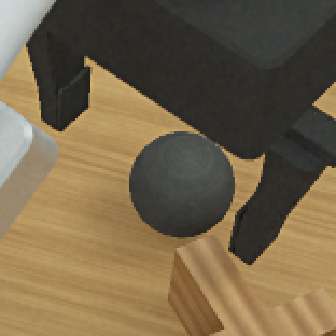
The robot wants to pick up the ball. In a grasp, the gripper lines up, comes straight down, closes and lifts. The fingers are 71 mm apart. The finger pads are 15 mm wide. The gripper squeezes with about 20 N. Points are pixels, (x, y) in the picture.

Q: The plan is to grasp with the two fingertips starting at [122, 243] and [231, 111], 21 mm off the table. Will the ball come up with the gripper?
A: Yes.
